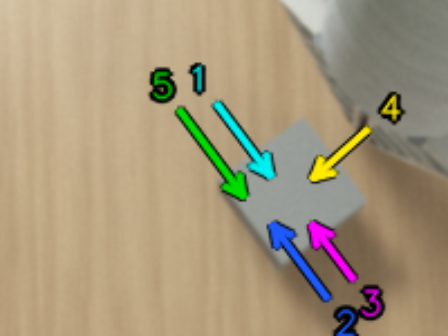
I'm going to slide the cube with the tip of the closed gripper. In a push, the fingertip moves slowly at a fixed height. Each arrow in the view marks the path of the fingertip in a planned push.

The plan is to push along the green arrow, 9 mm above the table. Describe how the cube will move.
It slides, and turns counterclockwise by about 20° (seen from above).

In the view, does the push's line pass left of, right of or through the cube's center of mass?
Left of it

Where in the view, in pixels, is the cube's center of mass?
(290, 196)

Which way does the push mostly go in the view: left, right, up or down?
down

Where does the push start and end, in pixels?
From (180, 111) to (243, 195)
